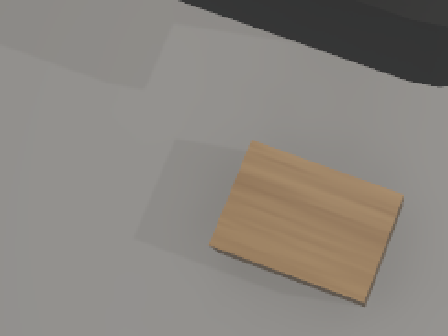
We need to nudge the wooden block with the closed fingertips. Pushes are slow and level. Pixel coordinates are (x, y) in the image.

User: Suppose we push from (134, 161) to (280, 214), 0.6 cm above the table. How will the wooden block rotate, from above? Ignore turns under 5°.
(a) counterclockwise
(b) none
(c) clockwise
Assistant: b
